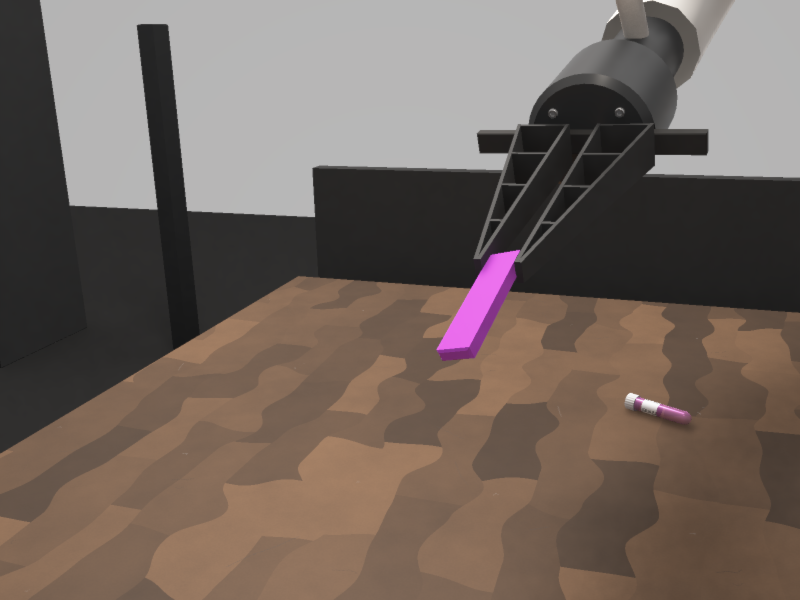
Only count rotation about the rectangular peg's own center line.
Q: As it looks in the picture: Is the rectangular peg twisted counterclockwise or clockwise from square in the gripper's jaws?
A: counterclockwise
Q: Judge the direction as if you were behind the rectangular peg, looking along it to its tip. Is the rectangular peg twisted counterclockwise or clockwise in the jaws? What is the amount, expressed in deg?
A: 14 degrees clockwise
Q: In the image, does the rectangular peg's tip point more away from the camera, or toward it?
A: toward
